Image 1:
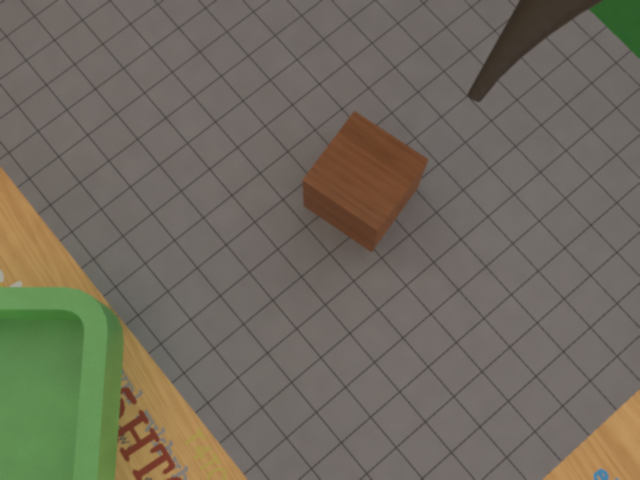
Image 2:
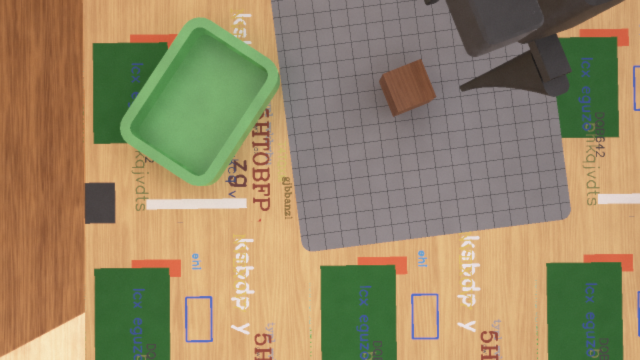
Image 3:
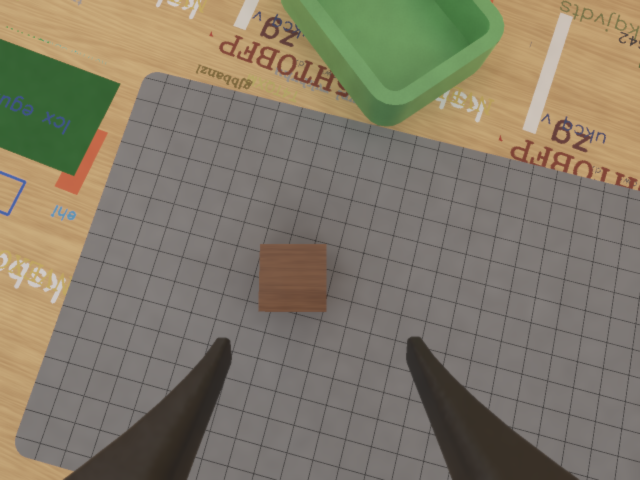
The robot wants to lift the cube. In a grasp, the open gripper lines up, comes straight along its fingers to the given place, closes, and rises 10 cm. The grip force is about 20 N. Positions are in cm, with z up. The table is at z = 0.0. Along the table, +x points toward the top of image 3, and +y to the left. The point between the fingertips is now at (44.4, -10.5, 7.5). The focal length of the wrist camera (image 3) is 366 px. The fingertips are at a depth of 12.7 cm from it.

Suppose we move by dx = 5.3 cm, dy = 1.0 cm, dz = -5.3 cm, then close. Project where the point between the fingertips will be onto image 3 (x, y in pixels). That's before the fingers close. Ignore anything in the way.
(300, 226)

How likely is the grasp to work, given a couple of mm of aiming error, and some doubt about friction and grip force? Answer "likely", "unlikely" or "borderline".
borderline
